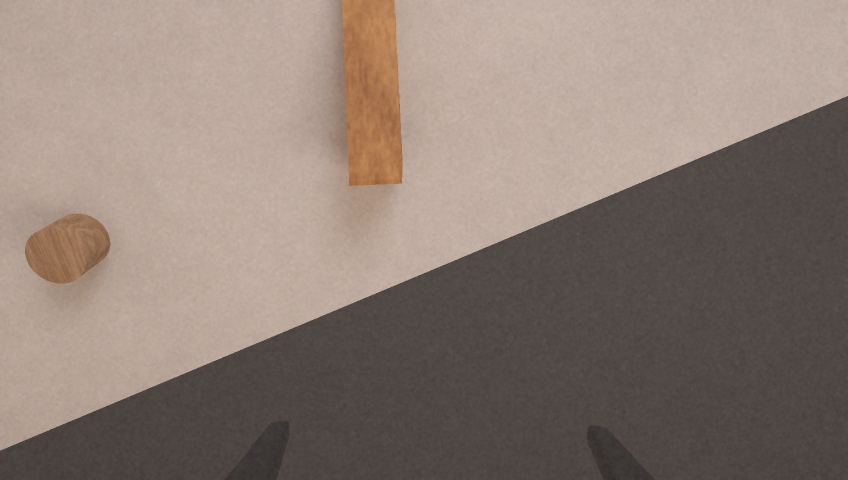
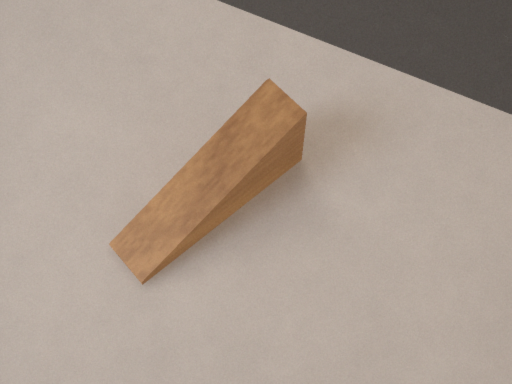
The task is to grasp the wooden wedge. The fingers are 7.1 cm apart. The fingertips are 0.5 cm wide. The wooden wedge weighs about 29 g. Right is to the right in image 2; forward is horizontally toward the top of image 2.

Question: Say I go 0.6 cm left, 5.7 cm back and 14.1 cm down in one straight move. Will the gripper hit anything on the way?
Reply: No
